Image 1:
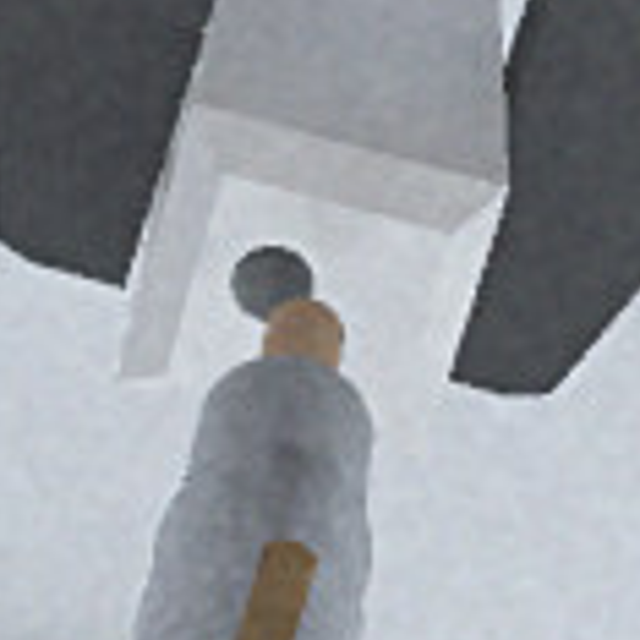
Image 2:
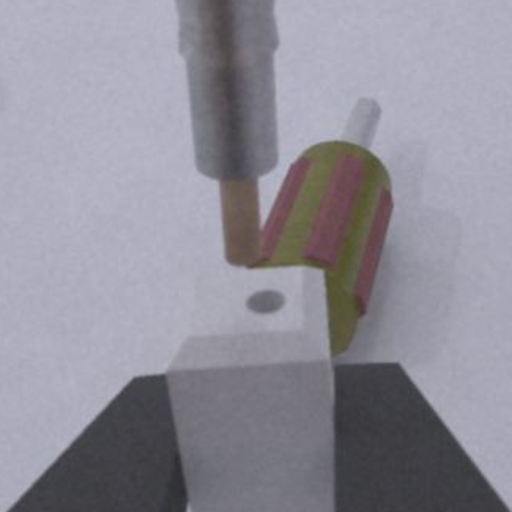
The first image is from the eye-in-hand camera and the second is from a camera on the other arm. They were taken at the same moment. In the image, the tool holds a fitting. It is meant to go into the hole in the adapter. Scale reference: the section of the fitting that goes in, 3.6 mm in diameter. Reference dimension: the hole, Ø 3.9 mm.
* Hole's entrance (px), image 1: [272, 284]
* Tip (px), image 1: [304, 332]
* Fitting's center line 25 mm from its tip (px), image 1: [252, 611]
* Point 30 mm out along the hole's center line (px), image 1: [237, 608]
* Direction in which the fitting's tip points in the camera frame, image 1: [0.06, -0.40, 0.92]
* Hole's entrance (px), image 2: [266, 301]
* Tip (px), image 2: [243, 257]
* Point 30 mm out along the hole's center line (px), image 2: [233, 6]
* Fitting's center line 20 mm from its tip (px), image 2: [229, 56]
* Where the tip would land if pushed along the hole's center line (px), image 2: [249, 307]
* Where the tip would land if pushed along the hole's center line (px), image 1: [309, 279]
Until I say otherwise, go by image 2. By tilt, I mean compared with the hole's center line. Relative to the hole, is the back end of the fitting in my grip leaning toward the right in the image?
Yes
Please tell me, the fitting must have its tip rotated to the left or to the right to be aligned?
To the right.
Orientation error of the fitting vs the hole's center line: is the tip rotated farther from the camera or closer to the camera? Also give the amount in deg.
0 degrees
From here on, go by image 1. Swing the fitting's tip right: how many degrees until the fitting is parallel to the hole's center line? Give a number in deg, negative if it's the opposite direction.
-2
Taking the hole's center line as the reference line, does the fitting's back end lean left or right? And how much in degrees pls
Left, 2 degrees
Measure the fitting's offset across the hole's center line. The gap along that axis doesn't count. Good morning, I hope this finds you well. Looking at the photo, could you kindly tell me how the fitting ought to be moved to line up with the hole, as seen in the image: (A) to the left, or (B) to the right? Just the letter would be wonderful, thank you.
A
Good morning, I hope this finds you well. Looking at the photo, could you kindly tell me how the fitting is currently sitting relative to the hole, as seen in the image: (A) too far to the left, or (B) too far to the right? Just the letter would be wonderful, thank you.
B
